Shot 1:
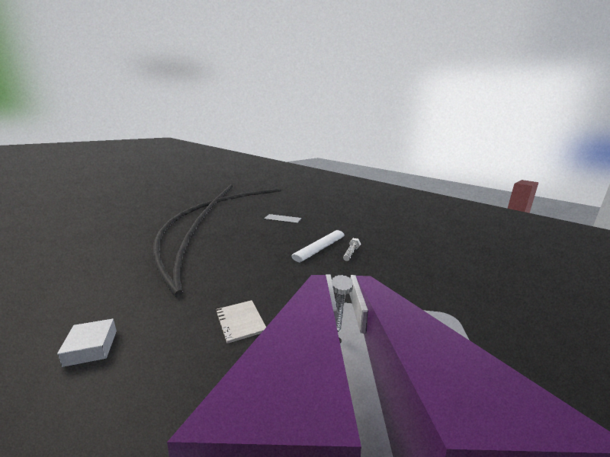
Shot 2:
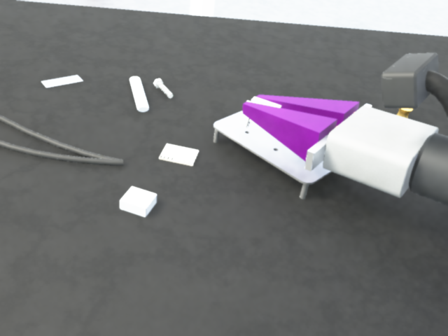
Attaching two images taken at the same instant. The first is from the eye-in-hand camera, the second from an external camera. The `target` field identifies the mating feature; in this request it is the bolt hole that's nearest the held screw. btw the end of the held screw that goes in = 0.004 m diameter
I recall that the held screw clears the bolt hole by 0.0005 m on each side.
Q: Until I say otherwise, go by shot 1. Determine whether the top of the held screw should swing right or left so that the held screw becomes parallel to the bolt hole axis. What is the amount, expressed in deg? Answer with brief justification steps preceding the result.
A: Tip at x=337, y=329
30 mm back along its center line: x=342, y=283
If it were straight, that would be at x=340, y=275
The difference has a component of 1.9 px right
At about 2.27 px/mm, that's 1.9 / 2.27 = 0.8 mm
Its top leans asin(0.8 / 30) = 2° that way, so its tip points left
Answer: 2 degrees left
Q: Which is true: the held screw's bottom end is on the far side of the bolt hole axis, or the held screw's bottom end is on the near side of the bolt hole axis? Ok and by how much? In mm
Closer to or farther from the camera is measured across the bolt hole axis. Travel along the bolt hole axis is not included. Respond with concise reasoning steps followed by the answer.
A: Shot 1: tip at x=337, y=329, bolt hole at x=336, y=340
Shot 2: tip at x=246, y=126, bolt hole at x=247, y=132
Let g be the gap along the axis, d the offset away from shot 1's camera, and s the offset to the right in shot 1
s ≈ -0.3 mm
In shot 1 it looks 5.1 mm out along the axis: 0.75 g + 0.67 d = 5.1
In shot 2 it looks -1.4 mm across the axis (right is positive): -0.79 d + 0.61 s = -1.4
Solving: g = 5.4 mm, d = 1.5 mm
Answer: 1.5 mm to the far side
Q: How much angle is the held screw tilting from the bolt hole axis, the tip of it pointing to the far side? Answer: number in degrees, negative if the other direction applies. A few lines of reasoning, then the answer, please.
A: If it were straight, the held screw would be seen about 50° from end-on
It's seen about 40° from end-on
Its top leans 50 - 40 = 10° to the near side, so its tip points to the far side
Answer: 10
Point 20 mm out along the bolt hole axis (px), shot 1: x=339, y=306
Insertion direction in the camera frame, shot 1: [-0.02, 0.93, 0.36]
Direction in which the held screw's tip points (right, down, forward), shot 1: [-0.02, 0.85, 0.53]
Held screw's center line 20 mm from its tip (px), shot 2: x=252, y=110
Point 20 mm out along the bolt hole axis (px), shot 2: x=250, y=114
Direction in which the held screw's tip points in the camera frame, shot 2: [-0.26, 0.71, 0.65]
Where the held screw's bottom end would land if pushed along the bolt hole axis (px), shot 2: x=245, y=131
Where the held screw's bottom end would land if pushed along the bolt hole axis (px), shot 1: x=336, y=338
